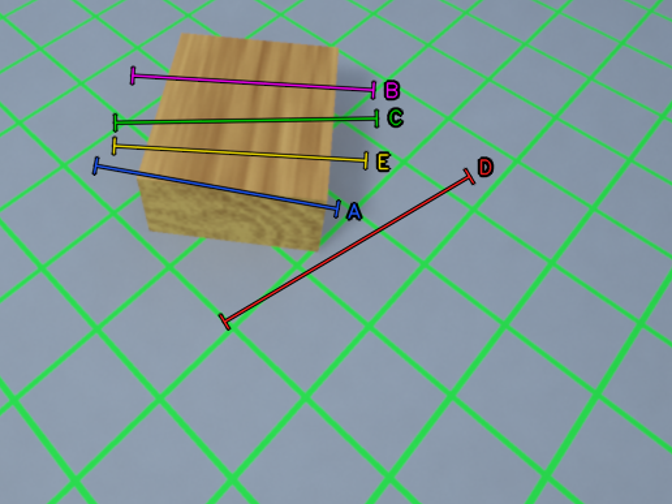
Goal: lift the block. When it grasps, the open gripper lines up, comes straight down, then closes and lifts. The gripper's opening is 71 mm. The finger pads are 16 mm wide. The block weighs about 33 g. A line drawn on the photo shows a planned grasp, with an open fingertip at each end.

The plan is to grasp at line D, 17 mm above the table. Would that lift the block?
No
